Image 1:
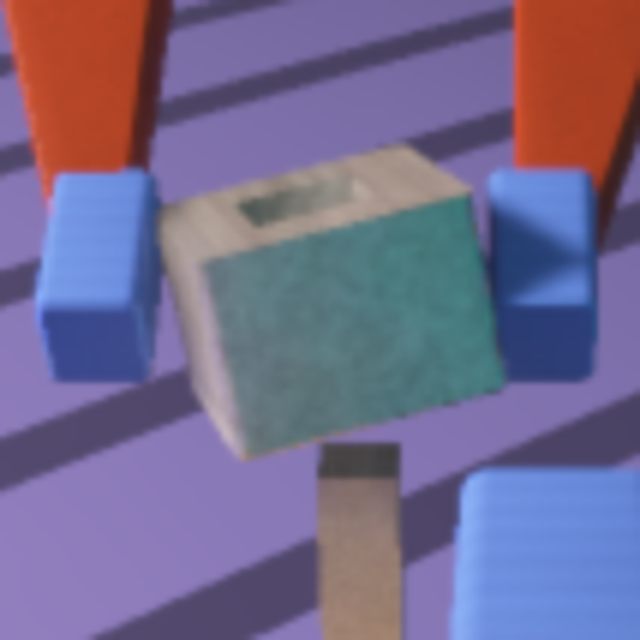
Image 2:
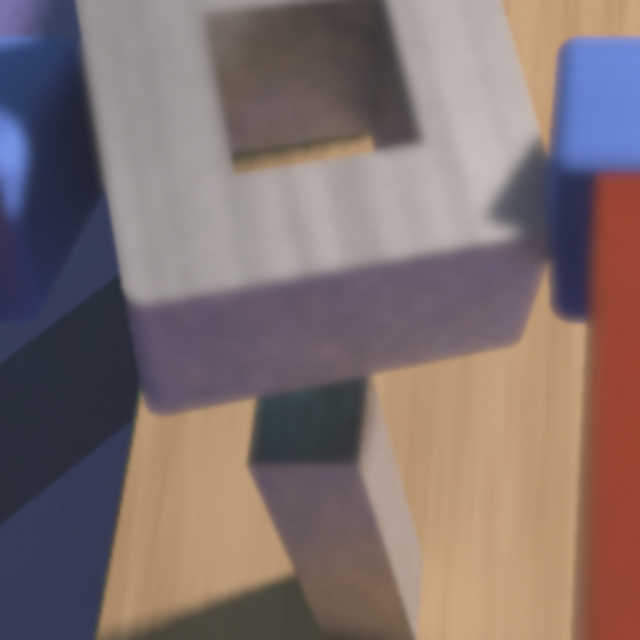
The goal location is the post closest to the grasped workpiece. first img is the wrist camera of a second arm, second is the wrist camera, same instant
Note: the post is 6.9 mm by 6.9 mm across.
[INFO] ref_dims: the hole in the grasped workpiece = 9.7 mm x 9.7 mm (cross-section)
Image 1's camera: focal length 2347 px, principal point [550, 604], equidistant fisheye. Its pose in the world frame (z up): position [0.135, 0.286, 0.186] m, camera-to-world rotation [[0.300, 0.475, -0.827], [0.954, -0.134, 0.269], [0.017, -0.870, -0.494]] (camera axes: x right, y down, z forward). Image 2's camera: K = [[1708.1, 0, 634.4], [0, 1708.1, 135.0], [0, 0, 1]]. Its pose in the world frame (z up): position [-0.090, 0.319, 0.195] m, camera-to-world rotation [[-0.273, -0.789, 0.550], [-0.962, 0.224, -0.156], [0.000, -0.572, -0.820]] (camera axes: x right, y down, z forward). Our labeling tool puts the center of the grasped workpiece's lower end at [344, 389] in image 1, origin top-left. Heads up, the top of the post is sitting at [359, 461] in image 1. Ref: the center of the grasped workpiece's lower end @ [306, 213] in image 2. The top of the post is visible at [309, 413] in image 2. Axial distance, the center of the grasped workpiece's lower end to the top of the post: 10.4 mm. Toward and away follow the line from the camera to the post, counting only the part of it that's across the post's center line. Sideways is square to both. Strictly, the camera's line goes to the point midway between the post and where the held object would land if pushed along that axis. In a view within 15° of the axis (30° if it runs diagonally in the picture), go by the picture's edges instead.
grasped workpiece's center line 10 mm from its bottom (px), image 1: [319, 270]
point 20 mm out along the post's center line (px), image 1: [354, 240]
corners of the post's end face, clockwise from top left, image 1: [321, 443], [400, 443], [398, 479], [316, 479]
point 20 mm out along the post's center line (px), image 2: [249, 246]
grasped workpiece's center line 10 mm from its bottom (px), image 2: [309, 132]
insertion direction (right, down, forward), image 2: [0.00, 0.57, 0.82]
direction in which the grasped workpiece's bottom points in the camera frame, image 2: [-0.18, 0.48, 0.86]
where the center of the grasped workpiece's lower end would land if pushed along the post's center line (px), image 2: [331, 299]
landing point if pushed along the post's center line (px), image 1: [347, 504]
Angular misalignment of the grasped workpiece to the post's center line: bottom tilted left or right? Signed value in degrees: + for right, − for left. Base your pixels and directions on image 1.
10
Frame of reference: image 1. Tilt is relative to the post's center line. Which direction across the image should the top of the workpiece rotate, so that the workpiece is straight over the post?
Right
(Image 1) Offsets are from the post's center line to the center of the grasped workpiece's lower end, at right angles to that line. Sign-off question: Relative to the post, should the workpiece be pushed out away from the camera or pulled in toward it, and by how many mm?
Out away from the camera, 8 mm
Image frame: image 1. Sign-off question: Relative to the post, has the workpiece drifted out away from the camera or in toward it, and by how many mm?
In toward the camera, 8 mm
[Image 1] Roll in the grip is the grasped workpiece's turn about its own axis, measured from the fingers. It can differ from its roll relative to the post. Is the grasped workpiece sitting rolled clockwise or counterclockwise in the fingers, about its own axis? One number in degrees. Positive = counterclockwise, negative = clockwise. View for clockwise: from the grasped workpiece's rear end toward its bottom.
16
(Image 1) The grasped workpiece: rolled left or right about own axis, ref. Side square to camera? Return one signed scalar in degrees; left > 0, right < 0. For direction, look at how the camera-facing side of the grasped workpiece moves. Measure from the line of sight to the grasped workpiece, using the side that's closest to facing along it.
-10
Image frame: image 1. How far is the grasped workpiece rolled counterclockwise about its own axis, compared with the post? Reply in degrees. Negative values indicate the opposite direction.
17
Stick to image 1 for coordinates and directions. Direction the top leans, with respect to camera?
Away from the camera.
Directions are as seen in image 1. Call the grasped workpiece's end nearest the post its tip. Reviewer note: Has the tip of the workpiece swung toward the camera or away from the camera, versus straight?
The tip has swung 6° toward the camera.
